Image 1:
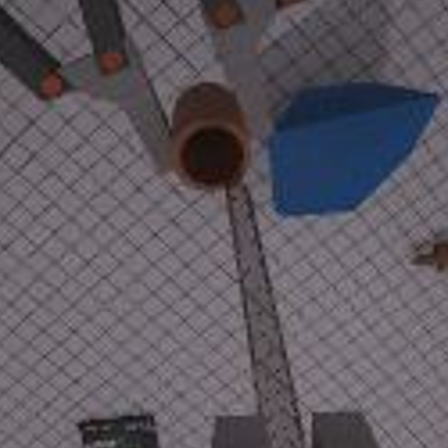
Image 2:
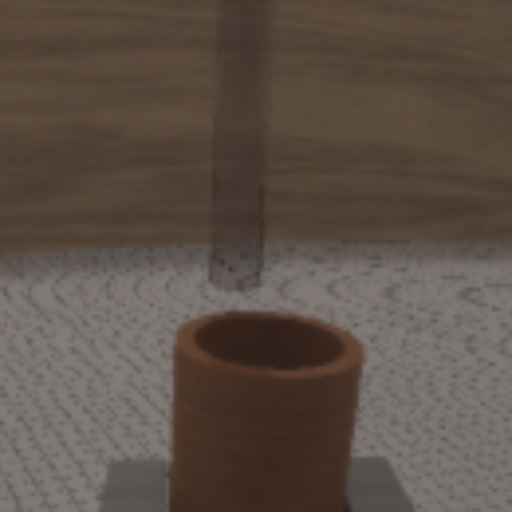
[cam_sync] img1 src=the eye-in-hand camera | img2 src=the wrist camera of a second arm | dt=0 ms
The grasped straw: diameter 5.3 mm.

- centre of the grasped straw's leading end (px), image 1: (236, 190)
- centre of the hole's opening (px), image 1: (211, 156)
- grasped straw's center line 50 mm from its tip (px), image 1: (255, 287)
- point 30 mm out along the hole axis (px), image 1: (217, 207)
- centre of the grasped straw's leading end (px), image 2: (235, 283)
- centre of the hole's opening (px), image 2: (269, 340)
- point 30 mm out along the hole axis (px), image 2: (290, 6)
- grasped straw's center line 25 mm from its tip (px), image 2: (245, 27)
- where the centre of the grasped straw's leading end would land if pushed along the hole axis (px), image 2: (233, 310)
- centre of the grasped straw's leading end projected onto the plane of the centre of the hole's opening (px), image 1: (236, 186)

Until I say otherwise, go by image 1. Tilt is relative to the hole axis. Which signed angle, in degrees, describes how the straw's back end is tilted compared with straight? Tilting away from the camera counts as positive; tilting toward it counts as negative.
-2°

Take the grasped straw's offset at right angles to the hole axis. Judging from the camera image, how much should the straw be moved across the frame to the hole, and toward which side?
4.4 mm toward the left

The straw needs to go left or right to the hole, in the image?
Left

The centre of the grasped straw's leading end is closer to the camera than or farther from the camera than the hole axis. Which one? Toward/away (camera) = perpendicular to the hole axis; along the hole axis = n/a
farther

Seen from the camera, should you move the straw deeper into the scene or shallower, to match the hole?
Shallower
